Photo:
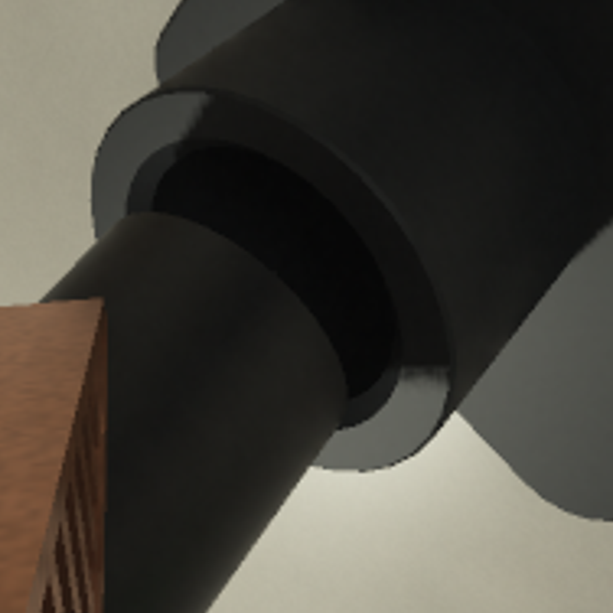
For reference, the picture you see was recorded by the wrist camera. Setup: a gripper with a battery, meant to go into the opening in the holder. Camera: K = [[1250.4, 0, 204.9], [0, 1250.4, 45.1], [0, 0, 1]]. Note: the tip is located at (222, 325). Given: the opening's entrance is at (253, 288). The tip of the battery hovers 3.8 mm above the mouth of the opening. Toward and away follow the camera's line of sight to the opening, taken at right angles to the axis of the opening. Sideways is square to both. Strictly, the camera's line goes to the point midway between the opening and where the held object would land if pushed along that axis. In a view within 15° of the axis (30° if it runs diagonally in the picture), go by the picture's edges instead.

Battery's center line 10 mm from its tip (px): (152, 408)
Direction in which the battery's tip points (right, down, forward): [0.58, -0.55, 0.60]
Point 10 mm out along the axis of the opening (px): (183, 353)
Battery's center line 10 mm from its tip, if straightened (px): (149, 393)
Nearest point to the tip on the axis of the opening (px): (228, 312)
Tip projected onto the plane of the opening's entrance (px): (247, 302)
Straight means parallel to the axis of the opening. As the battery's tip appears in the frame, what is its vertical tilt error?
Tip tilted up
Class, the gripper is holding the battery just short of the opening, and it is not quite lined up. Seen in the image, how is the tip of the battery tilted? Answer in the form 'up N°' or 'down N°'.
up 6.1°
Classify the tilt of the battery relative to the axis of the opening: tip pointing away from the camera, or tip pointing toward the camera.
Toward
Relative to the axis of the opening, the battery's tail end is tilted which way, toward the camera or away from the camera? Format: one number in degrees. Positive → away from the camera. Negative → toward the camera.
+7.8
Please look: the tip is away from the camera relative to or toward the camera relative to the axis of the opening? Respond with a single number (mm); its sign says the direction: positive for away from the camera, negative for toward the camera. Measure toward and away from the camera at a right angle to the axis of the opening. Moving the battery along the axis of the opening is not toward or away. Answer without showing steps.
+2
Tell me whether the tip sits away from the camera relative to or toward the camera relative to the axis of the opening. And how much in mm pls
Away, 2 mm
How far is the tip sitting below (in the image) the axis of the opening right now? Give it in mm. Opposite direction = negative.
0
